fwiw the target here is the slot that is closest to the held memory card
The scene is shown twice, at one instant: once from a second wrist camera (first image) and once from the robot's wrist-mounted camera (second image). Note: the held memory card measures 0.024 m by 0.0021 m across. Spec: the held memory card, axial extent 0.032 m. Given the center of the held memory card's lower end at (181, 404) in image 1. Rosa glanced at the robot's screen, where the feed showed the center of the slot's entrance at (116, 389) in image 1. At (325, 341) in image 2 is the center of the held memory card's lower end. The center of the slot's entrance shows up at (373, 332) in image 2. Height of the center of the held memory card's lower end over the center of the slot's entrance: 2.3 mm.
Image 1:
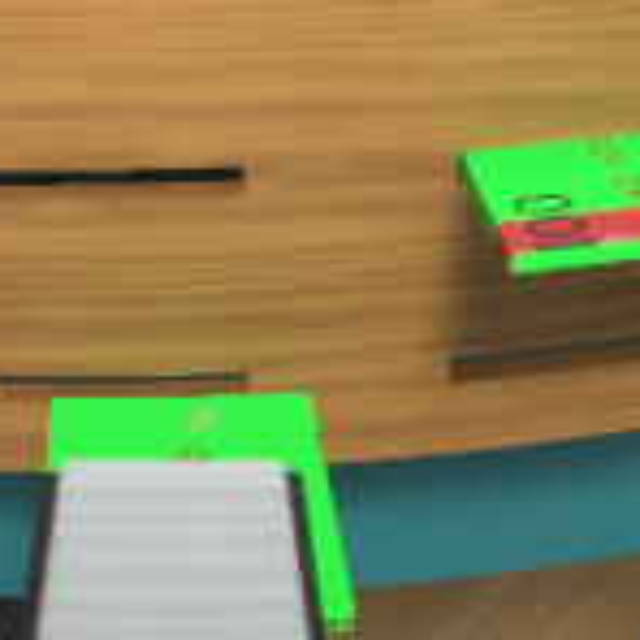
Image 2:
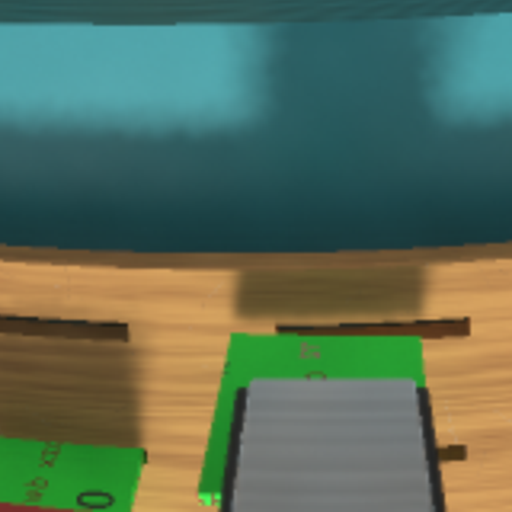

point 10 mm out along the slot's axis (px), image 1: (112, 448)
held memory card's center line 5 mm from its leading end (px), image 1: (182, 434)
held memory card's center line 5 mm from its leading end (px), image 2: (324, 362)
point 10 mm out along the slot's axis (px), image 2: (376, 376)
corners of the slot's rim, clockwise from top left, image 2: (275, 325), (470, 317), (469, 336), (276, 344)
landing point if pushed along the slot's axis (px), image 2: (325, 331)
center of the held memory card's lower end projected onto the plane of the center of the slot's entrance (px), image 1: (181, 391)

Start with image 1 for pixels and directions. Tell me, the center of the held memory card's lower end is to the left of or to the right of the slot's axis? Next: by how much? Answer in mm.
right, 6.1 mm

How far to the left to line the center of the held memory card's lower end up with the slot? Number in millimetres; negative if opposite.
6.1

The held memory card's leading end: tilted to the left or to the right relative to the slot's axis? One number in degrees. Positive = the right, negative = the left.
-1

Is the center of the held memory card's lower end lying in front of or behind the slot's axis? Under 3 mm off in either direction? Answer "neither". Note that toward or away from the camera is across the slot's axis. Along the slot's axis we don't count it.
neither

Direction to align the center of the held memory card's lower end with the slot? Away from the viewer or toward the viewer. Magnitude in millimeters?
0.0 mm

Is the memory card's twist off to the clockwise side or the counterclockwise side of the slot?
clockwise

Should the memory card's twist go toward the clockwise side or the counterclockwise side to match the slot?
counterclockwise
